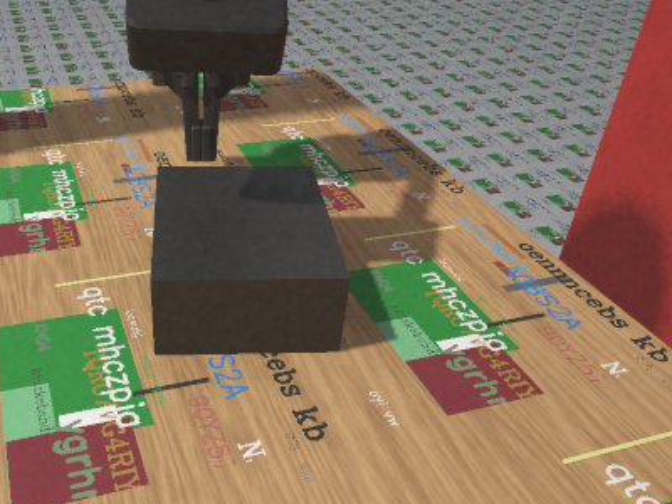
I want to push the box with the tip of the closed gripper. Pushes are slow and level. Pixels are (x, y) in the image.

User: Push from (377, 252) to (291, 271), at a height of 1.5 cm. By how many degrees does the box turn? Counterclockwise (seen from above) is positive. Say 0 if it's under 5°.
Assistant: -11
